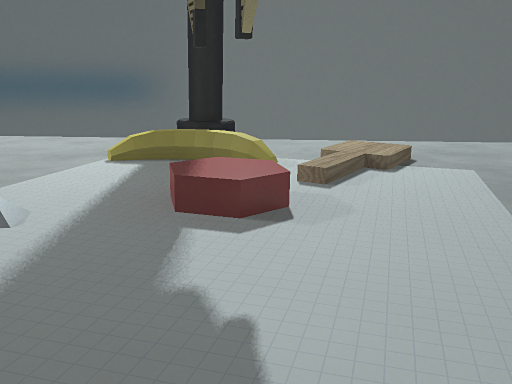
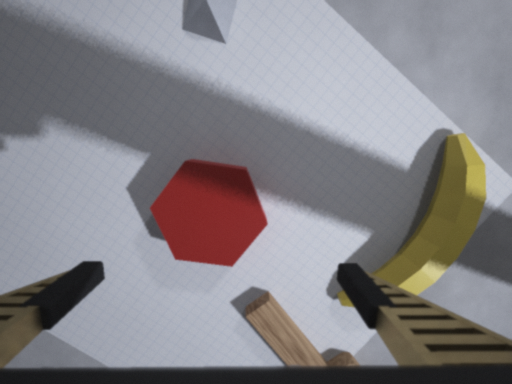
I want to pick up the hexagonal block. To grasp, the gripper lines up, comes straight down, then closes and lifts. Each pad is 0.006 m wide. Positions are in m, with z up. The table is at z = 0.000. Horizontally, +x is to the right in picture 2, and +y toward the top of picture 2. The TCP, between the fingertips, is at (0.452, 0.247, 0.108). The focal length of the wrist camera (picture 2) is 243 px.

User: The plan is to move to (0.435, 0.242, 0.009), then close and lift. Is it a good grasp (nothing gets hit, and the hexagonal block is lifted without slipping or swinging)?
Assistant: Yes

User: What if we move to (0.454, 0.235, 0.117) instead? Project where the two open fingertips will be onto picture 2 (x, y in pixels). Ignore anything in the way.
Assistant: (97, 311) and (348, 311)

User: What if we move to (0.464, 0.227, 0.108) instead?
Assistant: (140, 312) and (362, 312)

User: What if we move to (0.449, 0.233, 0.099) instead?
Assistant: (112, 290) and (322, 291)

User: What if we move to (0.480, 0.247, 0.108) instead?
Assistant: (174, 269) and (402, 270)

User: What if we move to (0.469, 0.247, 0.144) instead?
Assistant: (91, 337) and (443, 336)

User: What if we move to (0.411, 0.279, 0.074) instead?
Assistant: (54, 182) and (241, 185)

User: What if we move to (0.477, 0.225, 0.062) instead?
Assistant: (193, 265) and (348, 266)

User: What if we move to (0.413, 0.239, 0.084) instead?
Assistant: (56, 262) and (246, 263)
